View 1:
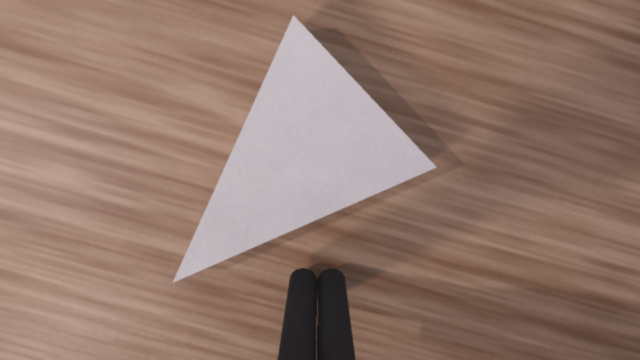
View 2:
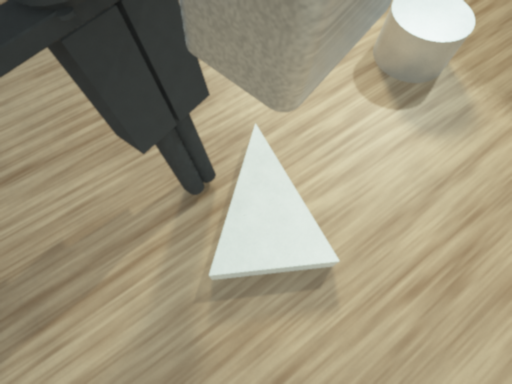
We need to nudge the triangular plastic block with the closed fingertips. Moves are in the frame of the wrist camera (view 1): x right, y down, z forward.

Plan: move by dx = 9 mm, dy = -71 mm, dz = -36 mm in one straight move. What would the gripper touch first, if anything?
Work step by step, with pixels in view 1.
Path of the gripper's tip: (317, 284) to (346, 72)
Height above the table: 4 mm to 34 mm
After 21 mm, a finger hits the triangular plastic block at (303, 223).
Answer: The triangular plastic block
